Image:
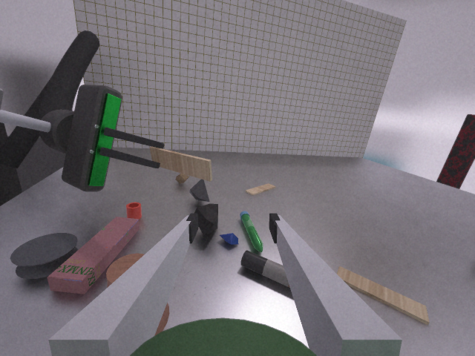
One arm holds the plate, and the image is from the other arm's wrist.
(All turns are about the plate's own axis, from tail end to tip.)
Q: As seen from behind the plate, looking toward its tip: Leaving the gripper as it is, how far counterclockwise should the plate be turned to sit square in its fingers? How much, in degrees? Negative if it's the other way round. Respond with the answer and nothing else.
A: 28
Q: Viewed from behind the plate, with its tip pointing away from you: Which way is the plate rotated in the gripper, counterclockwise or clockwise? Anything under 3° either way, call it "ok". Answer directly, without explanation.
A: clockwise
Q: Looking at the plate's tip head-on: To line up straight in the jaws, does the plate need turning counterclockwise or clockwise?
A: clockwise
